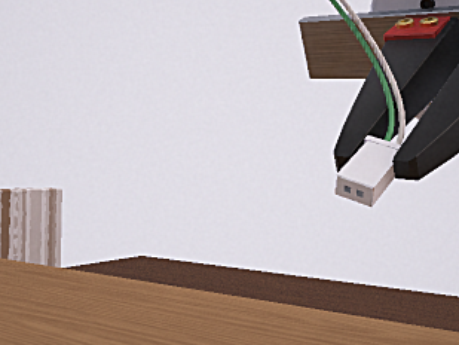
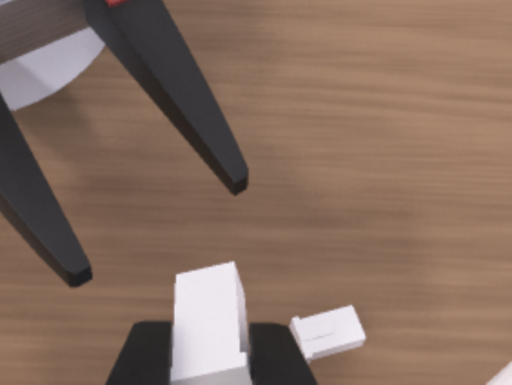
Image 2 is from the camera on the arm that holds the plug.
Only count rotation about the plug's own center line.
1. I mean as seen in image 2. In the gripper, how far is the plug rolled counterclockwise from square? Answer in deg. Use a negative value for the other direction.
+15.1
